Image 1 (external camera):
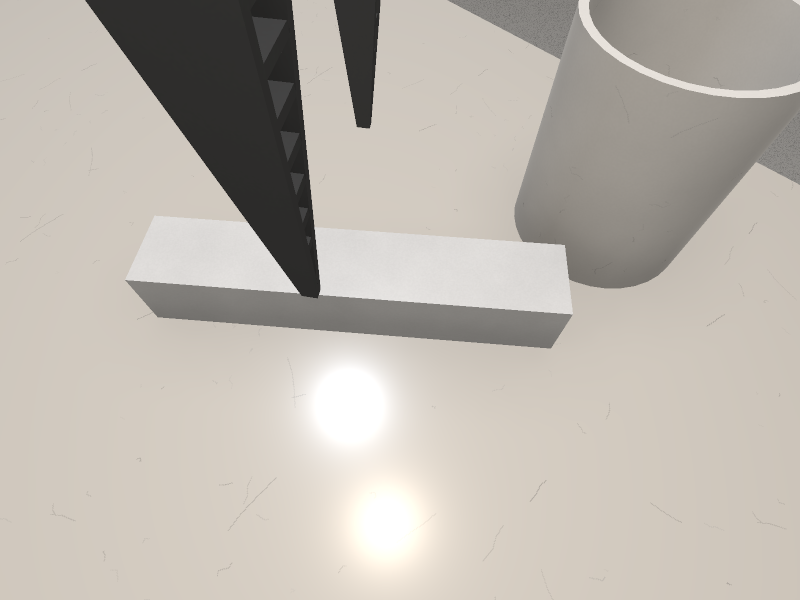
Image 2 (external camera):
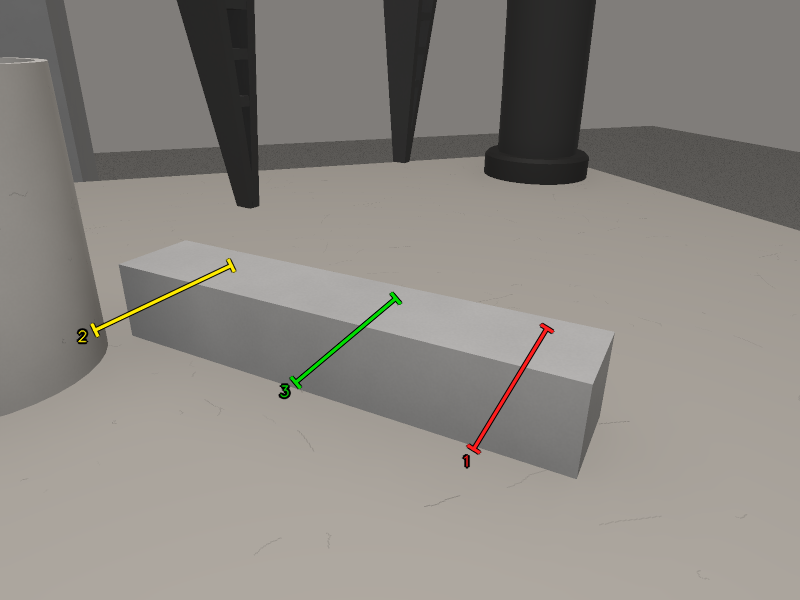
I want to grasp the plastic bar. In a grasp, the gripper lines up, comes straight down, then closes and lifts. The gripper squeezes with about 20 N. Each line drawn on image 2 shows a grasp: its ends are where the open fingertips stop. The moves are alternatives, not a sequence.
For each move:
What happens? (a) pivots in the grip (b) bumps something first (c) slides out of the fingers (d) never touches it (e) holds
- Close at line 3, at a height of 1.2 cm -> e
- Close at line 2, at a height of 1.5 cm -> b
